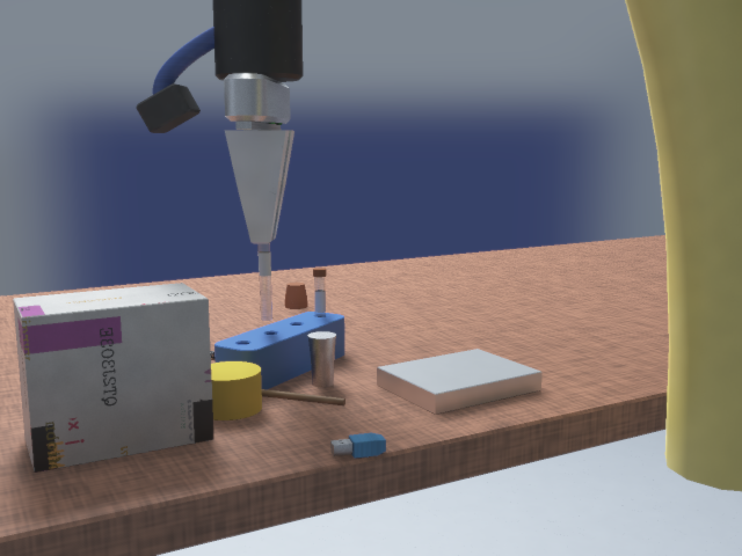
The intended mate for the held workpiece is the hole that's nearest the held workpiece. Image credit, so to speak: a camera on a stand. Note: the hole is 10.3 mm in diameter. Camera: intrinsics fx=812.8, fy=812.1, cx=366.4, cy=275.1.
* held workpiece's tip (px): (266, 319)
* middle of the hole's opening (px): (271, 332)
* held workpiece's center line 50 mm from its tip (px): (264, 258)
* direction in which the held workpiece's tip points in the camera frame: [0.01, 0.98, 0.21]
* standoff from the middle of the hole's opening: 10.8 mm
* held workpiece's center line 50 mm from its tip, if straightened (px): (265, 258)
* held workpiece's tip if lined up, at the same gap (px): (270, 319)
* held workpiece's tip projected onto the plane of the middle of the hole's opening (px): (267, 332)

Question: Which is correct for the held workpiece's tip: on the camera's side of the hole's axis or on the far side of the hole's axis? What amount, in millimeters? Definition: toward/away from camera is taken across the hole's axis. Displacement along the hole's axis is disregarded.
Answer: Hard to tell from this view: probably between 12.0 mm to the camera's side and 4.0 mm to the far side. A closer look or another angle would help.

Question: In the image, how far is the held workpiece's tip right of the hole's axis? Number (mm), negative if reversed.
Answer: -3.3

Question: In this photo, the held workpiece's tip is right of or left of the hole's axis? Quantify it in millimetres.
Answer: left, 3.3 mm
